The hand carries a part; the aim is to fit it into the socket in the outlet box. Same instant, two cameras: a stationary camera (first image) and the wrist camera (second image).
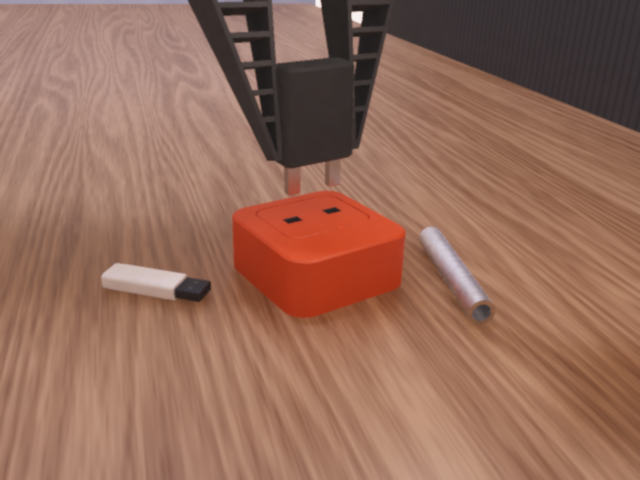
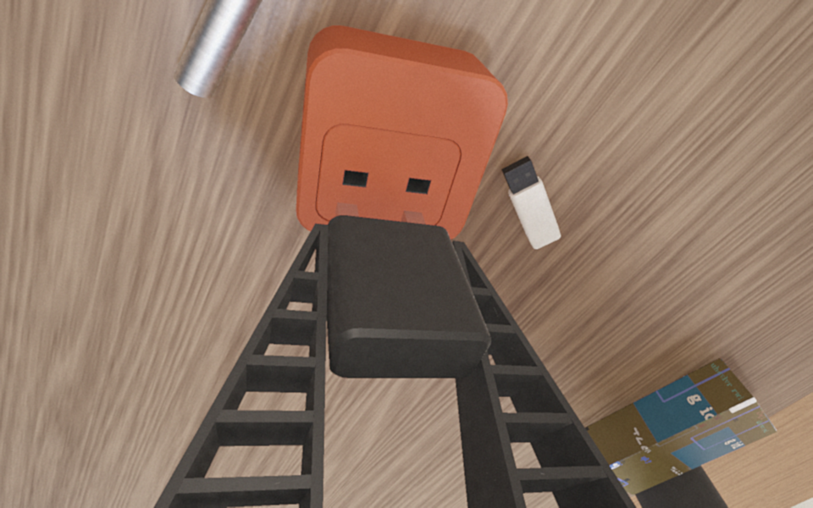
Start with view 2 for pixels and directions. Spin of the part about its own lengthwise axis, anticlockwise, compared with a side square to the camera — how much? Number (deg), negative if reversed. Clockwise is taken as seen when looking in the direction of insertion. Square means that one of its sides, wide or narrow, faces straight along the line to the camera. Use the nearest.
-24
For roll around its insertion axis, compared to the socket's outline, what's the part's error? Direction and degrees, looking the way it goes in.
Clockwise 2°
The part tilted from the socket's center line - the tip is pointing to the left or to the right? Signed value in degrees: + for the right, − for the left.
-1
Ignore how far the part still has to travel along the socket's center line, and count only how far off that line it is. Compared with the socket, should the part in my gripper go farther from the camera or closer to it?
It should go closer to the camera.
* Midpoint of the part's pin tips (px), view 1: (312, 189)
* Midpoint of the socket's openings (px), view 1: (312, 215)
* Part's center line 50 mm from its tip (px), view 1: (312, 83)
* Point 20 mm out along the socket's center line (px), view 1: (313, 175)
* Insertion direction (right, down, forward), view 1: [-0.03, 0.90, 0.43]
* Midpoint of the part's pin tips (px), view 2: (379, 211)
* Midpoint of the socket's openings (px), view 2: (387, 182)
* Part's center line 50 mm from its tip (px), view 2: (406, 329)
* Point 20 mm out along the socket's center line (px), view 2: (395, 216)
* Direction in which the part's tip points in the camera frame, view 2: [-0.18, -0.64, 0.74]
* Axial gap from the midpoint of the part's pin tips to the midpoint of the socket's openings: 11 mm
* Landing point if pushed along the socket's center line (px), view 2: (375, 194)
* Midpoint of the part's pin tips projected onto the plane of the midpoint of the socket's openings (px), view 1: (312, 210)
